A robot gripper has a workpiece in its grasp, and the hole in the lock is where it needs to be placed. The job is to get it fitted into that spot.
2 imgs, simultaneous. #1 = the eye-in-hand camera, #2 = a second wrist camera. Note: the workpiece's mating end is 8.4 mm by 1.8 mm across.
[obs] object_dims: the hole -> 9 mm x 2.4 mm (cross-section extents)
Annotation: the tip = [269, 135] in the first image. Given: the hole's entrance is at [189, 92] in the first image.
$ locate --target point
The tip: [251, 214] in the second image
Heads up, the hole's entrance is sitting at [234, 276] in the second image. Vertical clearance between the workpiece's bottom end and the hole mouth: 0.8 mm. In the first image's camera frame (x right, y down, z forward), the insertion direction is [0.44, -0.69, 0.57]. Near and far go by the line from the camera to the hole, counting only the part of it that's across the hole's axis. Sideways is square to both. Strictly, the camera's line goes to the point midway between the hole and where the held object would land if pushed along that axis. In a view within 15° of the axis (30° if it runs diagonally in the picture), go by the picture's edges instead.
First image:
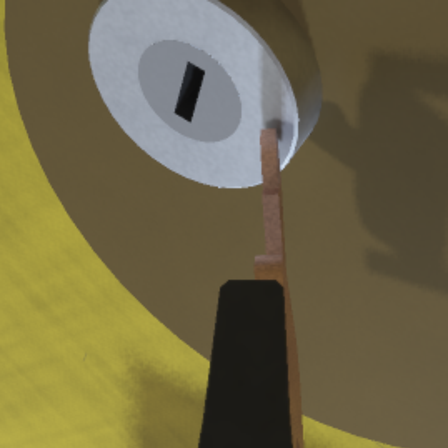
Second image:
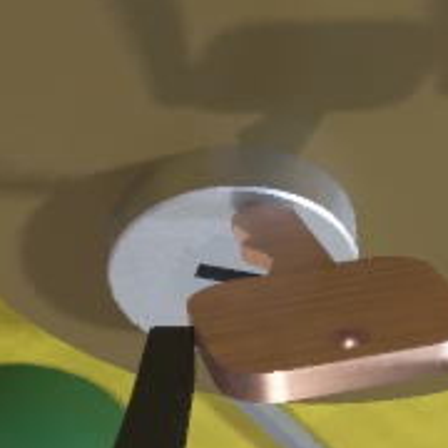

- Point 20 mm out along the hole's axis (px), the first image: [102, 192]
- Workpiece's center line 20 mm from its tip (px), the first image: [276, 273]
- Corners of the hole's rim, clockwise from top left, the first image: [187, 60], [205, 71], [191, 122], [174, 112]
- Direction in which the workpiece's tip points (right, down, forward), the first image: [-0.05, -0.87, 0.48]
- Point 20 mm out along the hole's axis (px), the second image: [239, 413]
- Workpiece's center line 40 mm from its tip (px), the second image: [341, 340]
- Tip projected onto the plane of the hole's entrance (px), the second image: [251, 208]
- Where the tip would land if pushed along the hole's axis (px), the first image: [272, 131]

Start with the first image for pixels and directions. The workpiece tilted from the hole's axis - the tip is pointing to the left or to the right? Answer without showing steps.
Left

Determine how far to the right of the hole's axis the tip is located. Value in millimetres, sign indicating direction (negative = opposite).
10.5

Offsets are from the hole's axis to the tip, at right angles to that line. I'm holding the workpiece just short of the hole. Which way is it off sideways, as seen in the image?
Right.

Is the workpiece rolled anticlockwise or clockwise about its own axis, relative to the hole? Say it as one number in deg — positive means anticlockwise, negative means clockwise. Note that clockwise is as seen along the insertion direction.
19

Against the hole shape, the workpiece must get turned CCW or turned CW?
CW

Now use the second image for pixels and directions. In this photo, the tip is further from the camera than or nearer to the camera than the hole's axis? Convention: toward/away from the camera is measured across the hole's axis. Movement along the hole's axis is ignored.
Nearer
